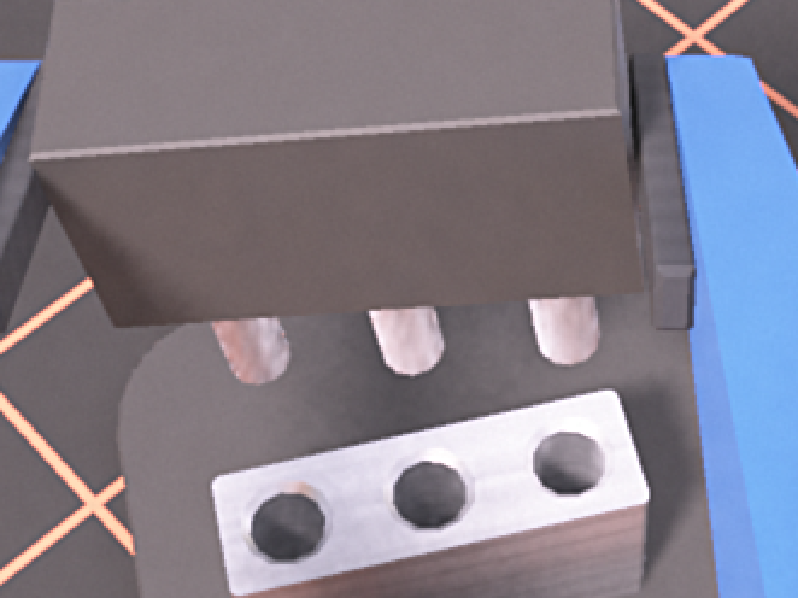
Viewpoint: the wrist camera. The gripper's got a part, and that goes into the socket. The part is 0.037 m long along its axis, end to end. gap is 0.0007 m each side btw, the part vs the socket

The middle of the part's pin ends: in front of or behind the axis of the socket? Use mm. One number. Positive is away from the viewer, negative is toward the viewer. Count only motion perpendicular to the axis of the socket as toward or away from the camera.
2

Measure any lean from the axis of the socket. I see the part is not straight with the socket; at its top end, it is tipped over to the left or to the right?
It is tipped to the left.

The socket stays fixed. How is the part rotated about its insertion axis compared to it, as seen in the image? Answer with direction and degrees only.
clockwise 13 degrees

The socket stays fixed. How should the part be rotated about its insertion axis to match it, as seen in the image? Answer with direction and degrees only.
counterclockwise 13 degrees
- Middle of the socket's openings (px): (429, 489)
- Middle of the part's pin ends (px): (413, 347)
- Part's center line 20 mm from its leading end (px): (368, 200)
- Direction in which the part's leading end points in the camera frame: [0.14, 0.61, 0.78]
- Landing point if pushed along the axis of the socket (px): (425, 463)
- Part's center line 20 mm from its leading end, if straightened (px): (397, 194)
